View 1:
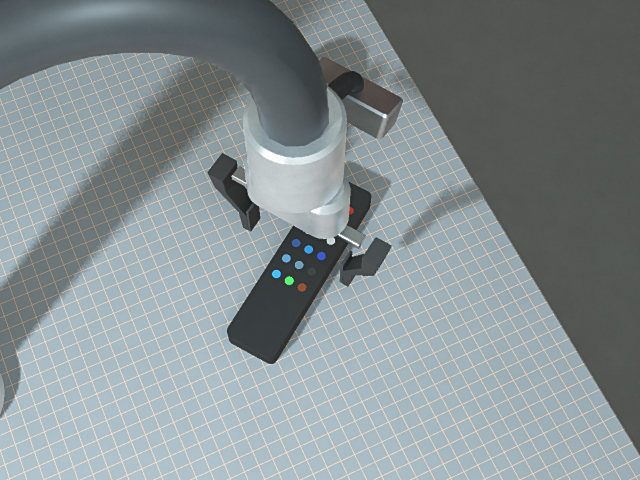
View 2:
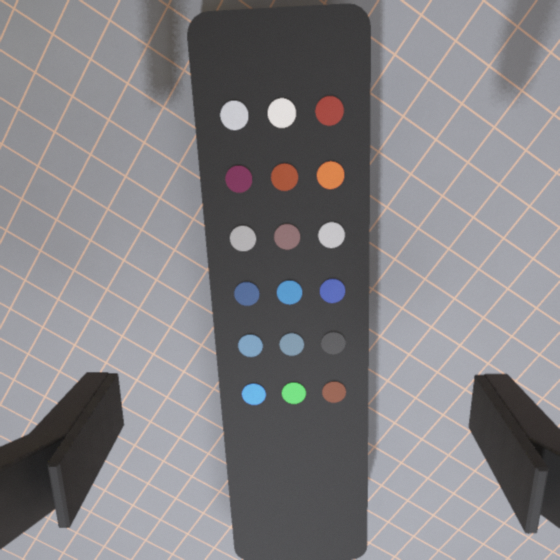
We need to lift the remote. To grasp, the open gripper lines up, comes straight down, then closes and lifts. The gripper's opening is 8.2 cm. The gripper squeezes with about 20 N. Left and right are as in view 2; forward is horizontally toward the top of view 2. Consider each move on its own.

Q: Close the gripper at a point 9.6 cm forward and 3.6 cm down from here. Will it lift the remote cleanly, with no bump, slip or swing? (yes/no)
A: no

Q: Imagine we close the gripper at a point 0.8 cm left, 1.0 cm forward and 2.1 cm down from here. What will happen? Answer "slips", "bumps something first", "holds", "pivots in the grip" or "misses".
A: misses

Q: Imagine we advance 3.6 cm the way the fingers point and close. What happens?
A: It's held firmly, and lifts cleanly.

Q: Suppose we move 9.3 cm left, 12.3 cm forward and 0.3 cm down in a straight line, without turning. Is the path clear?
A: Yes.

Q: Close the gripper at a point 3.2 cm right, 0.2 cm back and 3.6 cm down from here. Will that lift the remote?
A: No

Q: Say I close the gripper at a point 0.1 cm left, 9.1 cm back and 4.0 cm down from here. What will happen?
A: The fingers miss it, and close on air.

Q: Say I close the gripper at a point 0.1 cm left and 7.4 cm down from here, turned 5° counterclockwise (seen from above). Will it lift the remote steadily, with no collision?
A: No

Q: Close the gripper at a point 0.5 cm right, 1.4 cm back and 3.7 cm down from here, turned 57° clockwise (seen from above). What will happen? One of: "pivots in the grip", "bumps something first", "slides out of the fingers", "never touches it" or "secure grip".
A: bumps something first

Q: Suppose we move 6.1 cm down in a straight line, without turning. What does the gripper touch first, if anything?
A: The table
